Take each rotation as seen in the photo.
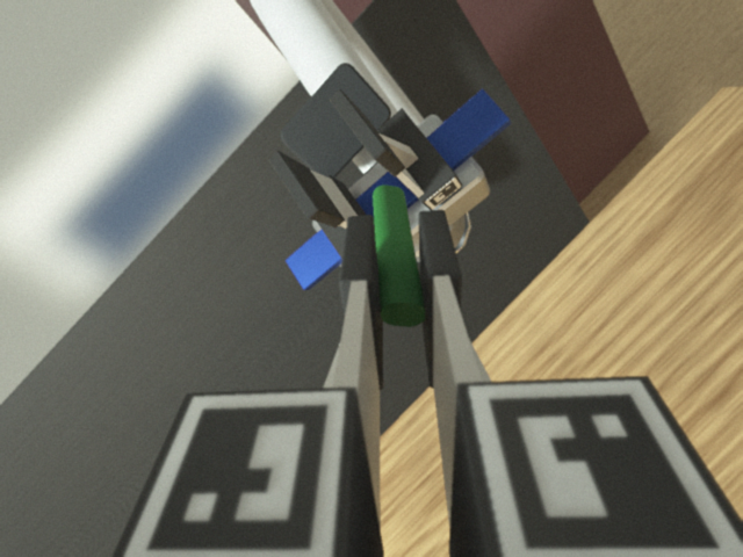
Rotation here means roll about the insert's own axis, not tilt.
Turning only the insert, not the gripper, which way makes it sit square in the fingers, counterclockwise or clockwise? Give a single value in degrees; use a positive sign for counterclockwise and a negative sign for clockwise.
15
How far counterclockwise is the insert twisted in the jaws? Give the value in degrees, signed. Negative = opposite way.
-15
